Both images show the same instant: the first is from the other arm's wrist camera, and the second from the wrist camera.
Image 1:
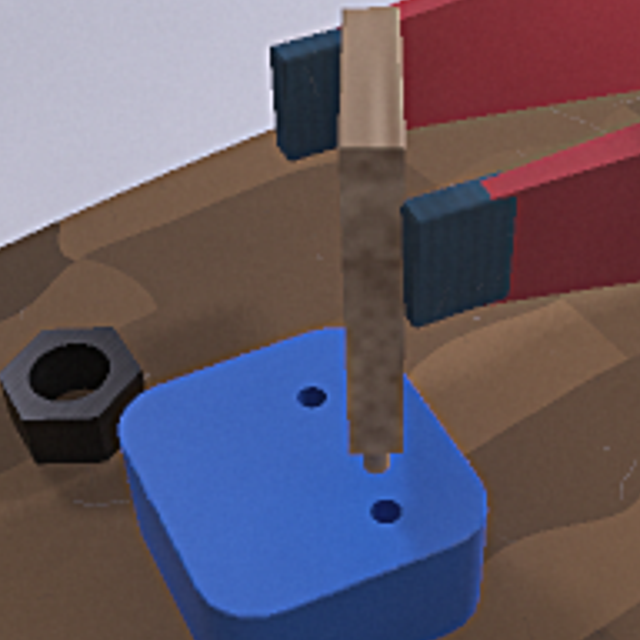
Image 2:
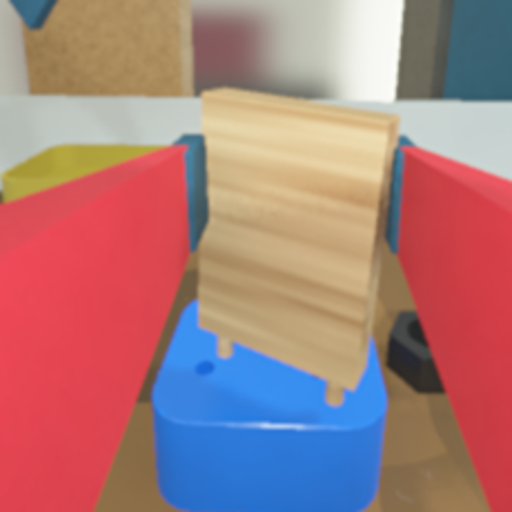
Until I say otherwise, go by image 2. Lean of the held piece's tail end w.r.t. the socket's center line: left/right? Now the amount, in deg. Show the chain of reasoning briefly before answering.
Tip at (276, 376)
50 mm back along its center line: (290, 182)
If it were straight, that would be at (281, 181)
The difference has a component of 9.0 px right
At about 4.67 px/mm, that's 9.0 / 4.67 = 1.9 mm
Its tail end leans asin(1.9 / 50) = 2° that way, so its tip points left
=> Right, 2°
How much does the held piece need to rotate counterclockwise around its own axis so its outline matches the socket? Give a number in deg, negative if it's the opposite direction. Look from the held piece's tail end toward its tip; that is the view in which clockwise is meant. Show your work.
Across its tip, its midline runs from (218, 351) to (342, 404)
Matched to the socket, that would run from (206, 371) to (346, 380)
So it's rolled about 26° clockwise
=> +26
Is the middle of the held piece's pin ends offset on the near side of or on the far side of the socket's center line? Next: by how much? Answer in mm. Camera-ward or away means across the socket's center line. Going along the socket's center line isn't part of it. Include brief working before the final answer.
Image 2: tip at (276, 376), socket at (261, 369)
Image 1: tip at (376, 405), socket at (347, 452)
Let g be the gap along the axis, d the offset away from image 2's camera, and s the offset to the right in image 2
s ≈ 3.7 mm
In image 2 it looks -1.5 mm out along the axis: 0.77 g + 0.64 d - 0.01 s = -1.5
In image 1 it looks 5.2 mm across the axis (right is positive): -0.9 d - 0.44 s = 5.2
Solving: g = 4.4 mm, d = -7.6 mm
=> Near side, 7.6 mm
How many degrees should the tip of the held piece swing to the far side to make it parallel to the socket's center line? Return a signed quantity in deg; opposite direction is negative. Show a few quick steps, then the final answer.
Tip at (276, 376)
50 mm back along its center line: (290, 182)
If it were straight, that would be at (281, 181)
The difference has a component of 1.4 px to the near side
At about 1.51 px/mm, that's 1.4 / 1.51 = 0.9 mm
Its tail end leans asin(0.9 / 50) = 1° that way, so its tip points to the far side
=> -1
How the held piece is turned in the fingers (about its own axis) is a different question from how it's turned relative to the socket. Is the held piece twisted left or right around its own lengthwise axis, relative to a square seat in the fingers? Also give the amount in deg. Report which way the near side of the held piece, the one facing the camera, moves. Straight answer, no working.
Left, 26°
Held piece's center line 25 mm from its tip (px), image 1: (374, 295)
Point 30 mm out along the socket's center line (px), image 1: (343, 326)
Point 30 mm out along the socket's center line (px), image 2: (263, 266)
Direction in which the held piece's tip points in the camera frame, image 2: [-0.07, 0.96, 0.28]
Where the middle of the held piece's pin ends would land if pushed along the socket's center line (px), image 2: (276, 391)
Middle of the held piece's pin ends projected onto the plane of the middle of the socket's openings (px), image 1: (376, 423)
